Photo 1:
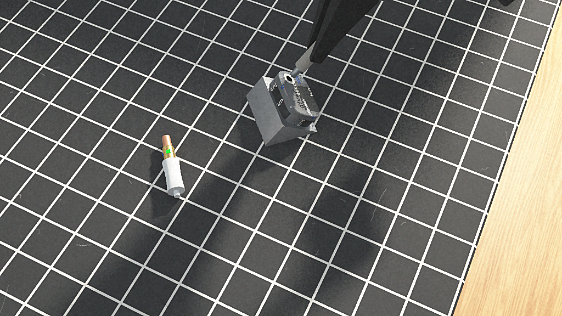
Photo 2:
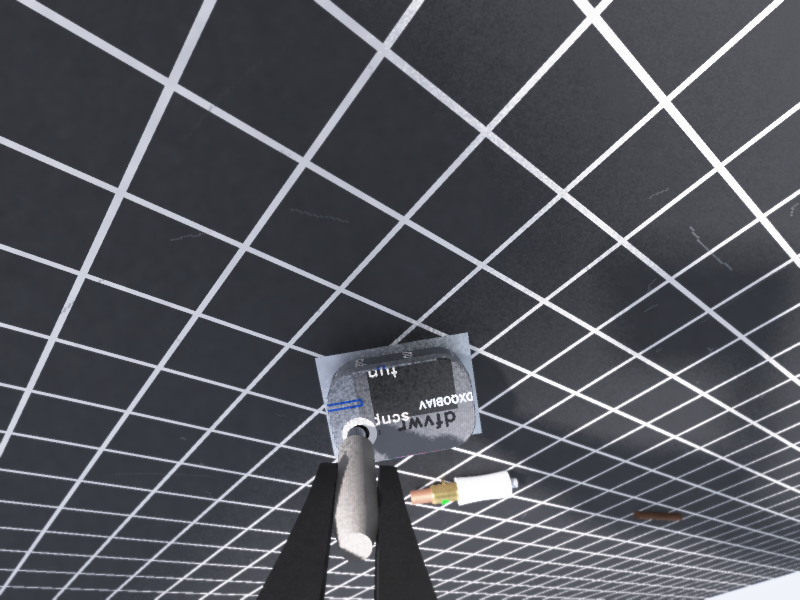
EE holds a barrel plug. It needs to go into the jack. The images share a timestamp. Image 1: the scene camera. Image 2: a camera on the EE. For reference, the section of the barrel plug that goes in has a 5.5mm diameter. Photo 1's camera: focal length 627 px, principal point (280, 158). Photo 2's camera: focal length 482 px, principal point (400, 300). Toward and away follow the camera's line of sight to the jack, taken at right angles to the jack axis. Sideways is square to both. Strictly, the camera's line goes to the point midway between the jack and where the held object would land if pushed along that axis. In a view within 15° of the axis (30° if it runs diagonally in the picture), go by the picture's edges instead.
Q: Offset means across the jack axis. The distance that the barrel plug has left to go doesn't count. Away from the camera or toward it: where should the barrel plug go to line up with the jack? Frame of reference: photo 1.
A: Toward it

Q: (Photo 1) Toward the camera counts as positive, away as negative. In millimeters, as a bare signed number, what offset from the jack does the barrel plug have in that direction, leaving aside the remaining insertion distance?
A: -1.5

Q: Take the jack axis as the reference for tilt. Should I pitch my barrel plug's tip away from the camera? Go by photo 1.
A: No.

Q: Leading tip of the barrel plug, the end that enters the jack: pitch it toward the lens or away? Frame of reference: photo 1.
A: Toward the lens

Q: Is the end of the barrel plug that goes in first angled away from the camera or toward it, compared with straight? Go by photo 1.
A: away
